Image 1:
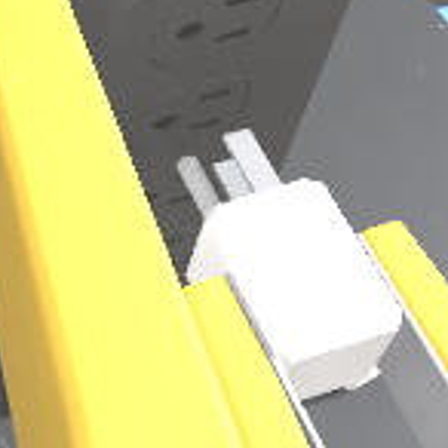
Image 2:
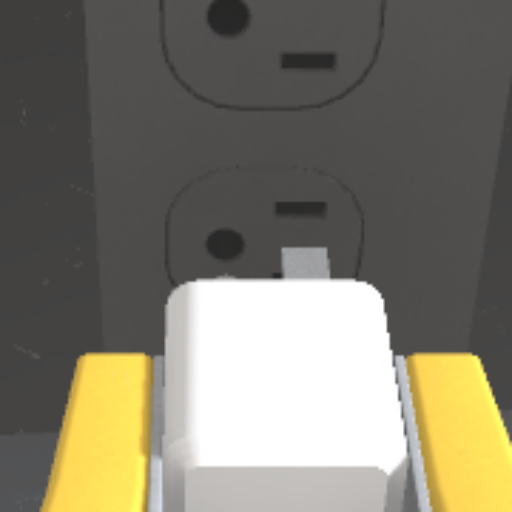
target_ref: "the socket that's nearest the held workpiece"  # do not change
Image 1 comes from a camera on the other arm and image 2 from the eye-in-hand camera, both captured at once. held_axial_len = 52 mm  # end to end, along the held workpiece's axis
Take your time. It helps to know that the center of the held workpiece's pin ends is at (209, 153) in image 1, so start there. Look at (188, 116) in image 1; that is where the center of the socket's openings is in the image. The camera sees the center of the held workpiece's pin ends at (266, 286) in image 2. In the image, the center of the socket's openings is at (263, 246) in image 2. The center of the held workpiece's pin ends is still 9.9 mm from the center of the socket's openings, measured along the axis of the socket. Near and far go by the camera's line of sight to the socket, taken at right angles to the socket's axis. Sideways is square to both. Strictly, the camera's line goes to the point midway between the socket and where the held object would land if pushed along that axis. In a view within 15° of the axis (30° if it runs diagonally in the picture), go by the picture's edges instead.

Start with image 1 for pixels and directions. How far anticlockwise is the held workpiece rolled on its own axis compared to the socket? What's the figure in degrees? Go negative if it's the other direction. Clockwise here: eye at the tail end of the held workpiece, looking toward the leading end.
0

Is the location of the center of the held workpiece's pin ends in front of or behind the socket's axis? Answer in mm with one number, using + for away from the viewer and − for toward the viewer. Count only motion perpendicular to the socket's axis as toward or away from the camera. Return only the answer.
+0.2

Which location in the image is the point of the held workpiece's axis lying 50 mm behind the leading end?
(325, 360)

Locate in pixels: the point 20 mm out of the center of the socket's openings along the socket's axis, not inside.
(230, 190)

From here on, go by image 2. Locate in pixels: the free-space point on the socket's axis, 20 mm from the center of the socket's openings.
(268, 327)

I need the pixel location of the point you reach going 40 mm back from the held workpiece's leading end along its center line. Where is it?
(277, 476)

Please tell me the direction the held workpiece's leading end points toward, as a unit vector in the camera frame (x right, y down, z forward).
[0.00, -0.66, 0.75]

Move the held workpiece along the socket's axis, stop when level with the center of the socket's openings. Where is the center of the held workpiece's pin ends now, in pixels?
(263, 247)

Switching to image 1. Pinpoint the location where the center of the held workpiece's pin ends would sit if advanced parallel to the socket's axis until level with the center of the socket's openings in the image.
(188, 117)
